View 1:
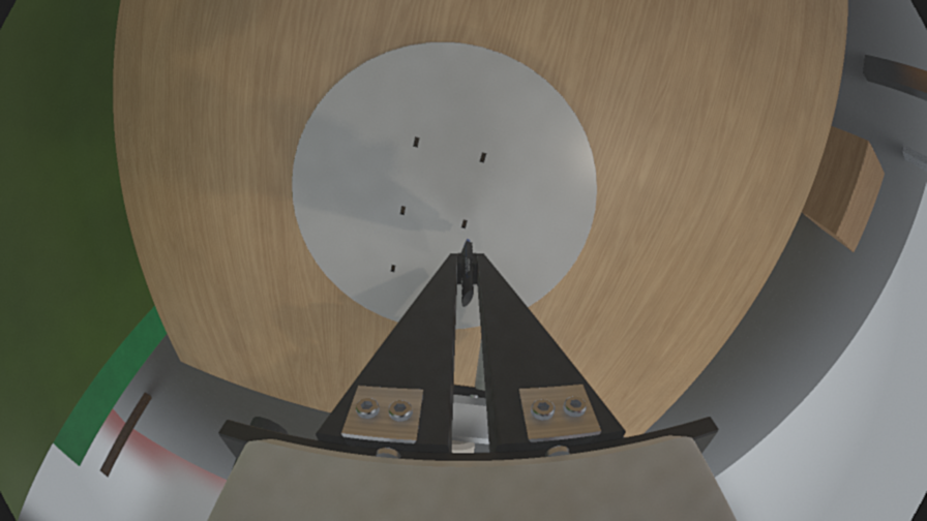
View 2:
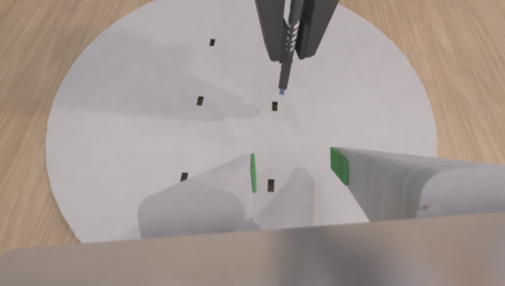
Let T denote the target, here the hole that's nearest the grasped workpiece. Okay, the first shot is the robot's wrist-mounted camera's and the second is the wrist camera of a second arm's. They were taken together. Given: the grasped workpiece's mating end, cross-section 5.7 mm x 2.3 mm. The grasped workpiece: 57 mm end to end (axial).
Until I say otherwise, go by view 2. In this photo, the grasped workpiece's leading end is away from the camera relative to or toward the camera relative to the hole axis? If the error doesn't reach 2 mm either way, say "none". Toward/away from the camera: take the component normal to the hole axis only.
Toward

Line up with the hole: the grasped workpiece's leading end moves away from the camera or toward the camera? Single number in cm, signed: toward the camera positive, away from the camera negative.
-0.36

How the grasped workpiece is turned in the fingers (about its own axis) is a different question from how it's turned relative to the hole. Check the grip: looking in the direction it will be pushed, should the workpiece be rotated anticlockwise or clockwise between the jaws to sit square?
It should be rotated anticlockwise between the jaws.

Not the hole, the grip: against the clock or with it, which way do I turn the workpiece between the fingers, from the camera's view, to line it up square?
against

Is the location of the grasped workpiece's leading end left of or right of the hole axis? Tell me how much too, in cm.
0.27 cm right

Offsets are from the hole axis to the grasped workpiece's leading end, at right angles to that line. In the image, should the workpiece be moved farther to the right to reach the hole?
No

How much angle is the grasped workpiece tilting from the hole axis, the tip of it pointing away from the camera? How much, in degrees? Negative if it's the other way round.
0.0

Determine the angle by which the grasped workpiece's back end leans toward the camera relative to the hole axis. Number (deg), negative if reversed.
0.0

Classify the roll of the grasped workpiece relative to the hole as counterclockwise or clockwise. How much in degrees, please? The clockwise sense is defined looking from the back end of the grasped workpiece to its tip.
Can't tell exactly from this view: probably between 29.0° clockwise and 0.0°. I'd look again from closer, or from another side.
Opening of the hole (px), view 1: (464, 224)
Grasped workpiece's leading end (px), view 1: (466, 242)
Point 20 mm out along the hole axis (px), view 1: (464, 237)
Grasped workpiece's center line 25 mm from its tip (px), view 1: (467, 263)
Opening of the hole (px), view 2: (274, 106)
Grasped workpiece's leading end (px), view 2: (282, 90)
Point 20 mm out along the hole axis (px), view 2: (278, 82)
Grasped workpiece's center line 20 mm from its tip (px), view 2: (287, 60)
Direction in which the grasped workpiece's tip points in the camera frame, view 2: [-0.02, 0.49, 0.87]
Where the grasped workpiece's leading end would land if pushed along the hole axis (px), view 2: (278, 112)
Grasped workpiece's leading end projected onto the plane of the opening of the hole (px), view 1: (466, 229)

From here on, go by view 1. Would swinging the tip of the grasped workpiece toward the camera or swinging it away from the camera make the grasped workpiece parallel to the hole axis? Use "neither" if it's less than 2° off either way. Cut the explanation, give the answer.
neither
